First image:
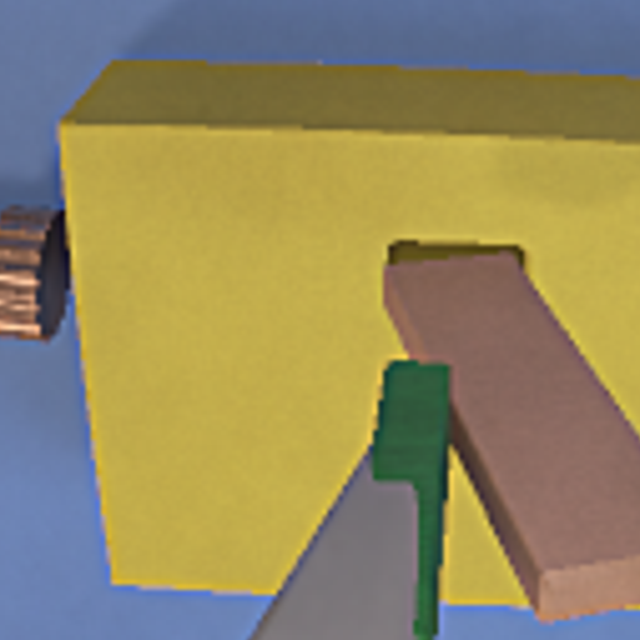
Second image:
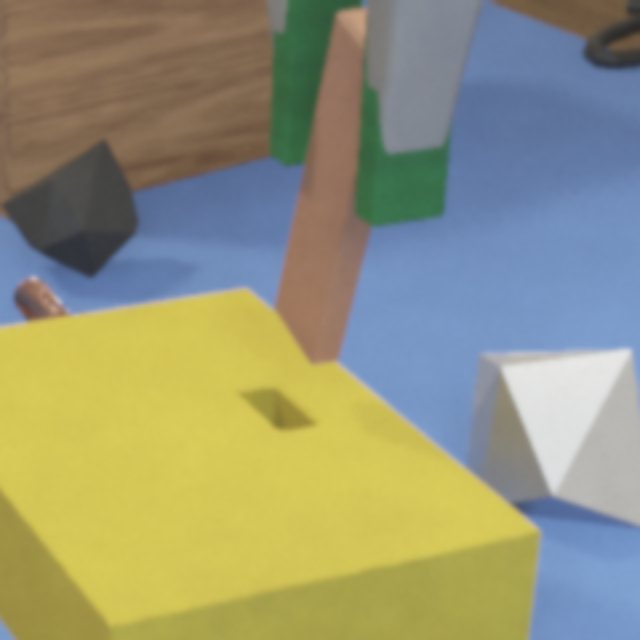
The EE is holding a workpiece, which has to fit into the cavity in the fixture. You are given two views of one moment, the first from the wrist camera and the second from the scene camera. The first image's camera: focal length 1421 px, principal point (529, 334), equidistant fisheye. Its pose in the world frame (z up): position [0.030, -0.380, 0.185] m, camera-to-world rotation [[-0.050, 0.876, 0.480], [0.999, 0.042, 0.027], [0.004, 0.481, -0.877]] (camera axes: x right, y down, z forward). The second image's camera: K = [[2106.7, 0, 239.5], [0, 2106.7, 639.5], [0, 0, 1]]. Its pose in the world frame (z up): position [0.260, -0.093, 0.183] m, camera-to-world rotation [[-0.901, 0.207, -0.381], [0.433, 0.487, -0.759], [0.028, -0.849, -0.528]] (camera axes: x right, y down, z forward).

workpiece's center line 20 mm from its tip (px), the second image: (326, 243)
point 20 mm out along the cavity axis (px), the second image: (282, 297)
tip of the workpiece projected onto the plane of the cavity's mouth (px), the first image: (451, 234)
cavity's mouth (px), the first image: (455, 271)
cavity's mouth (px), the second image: (277, 406)
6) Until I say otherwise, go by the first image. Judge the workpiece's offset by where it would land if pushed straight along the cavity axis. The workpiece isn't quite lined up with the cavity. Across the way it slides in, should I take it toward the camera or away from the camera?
away
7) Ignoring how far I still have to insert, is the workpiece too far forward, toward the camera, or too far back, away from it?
It's too far forward.
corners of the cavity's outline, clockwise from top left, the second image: (236, 389), (274, 382), (320, 423), (281, 430)
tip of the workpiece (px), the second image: (305, 337)
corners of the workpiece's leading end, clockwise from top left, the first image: (387, 267), (505, 255), (504, 285), (387, 298)
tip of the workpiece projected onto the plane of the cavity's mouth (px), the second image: (302, 399)
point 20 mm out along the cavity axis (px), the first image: (448, 349)
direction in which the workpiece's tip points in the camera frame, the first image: [-0.31, -0.47, 0.83]
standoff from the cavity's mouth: 11.7 mm
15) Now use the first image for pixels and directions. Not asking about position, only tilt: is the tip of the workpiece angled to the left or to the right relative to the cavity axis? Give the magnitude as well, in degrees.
18° left
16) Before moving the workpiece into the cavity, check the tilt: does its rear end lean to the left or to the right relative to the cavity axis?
right
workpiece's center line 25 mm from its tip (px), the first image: (510, 384)
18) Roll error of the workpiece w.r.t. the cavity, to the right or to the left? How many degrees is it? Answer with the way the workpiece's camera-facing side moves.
0°
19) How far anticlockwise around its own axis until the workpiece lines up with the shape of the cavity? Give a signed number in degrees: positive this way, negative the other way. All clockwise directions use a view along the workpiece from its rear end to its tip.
0
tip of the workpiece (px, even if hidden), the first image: (446, 276)
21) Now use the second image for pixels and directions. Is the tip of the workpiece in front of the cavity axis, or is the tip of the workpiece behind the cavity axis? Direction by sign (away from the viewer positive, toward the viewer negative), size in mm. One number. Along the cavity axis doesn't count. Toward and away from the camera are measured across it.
3.0
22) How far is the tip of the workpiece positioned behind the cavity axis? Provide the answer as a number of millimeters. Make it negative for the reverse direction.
3.0
